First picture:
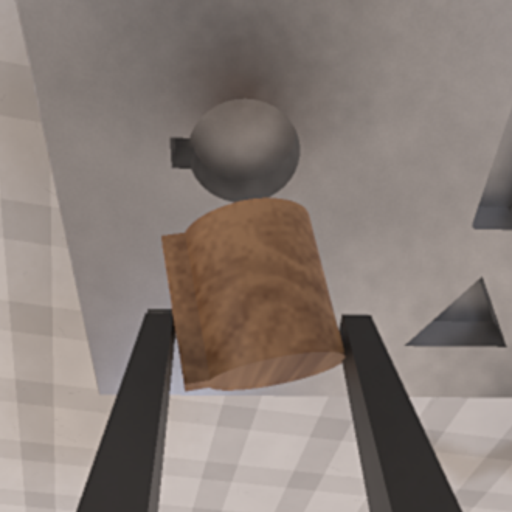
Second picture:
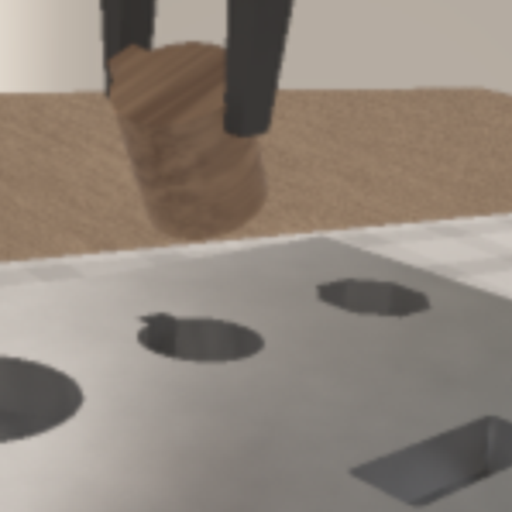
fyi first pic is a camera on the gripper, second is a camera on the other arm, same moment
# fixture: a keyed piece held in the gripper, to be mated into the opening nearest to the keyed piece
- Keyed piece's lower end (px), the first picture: (246, 231)
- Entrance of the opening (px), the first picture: (243, 154)
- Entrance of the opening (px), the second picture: (201, 338)
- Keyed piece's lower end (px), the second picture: (206, 196)
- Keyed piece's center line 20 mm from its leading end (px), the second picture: (191, 138)
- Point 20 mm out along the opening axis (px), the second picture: (206, 269)
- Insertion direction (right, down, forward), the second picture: [-0.09, 0.96, 0.26]
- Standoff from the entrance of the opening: 40.8 mm
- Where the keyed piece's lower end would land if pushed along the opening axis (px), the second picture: (196, 339)
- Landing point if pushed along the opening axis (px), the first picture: (243, 159)
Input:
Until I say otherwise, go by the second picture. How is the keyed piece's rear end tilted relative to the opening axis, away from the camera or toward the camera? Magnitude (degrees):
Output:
Toward, 28.6°
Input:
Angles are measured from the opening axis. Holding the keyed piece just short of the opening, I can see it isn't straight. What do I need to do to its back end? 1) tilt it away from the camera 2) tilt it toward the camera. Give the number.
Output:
1
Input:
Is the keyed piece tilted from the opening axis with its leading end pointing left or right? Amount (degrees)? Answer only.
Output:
Right, 13.9°
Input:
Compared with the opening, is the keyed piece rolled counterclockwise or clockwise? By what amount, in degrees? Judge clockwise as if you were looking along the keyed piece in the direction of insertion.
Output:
0.0°
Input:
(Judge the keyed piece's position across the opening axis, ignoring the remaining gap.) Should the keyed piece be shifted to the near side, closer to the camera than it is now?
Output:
No
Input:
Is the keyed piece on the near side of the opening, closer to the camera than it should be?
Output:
Yes
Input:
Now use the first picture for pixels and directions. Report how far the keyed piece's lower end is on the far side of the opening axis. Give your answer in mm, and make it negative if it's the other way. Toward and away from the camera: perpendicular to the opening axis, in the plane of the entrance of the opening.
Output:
1.6
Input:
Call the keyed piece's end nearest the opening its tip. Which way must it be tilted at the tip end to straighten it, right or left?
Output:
right
